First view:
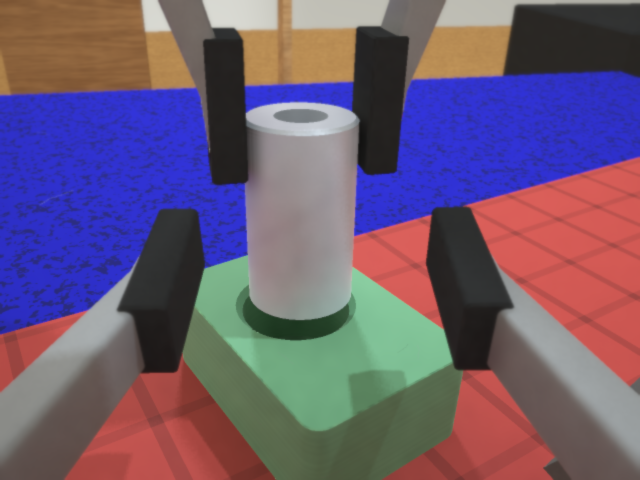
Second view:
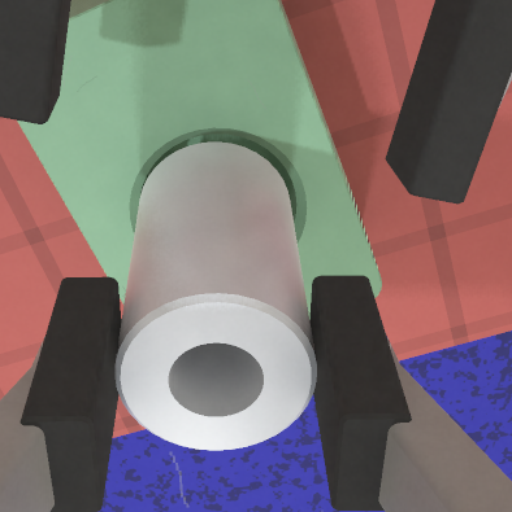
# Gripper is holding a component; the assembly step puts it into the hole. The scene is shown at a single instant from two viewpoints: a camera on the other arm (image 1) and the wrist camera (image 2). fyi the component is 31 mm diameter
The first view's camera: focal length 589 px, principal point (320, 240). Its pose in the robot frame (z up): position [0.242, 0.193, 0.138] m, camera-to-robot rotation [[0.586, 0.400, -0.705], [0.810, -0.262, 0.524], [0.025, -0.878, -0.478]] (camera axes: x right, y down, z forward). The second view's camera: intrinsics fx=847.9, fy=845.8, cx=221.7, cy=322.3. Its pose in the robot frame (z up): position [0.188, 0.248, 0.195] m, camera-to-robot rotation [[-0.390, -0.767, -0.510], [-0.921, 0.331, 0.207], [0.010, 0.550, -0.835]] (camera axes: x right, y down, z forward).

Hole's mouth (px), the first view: (296, 302)
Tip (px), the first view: (300, 291)
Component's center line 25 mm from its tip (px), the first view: (300, 216)
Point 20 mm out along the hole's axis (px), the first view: (296, 247)
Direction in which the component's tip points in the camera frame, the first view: [-0.02, 0.90, 0.45]
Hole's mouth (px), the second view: (218, 212)
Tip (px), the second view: (214, 212)
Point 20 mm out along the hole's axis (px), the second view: (218, 258)
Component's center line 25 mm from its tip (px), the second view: (215, 278)
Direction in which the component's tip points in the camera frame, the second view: [-0.01, -0.58, 0.81]
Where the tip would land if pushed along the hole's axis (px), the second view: (214, 199)
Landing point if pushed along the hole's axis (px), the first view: (300, 308)
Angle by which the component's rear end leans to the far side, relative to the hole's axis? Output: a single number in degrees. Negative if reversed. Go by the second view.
2
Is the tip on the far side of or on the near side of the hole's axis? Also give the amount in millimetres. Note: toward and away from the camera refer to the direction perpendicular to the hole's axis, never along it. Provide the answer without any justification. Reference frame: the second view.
3.1 mm to the near side
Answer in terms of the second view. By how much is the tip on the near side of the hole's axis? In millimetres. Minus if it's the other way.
3.1
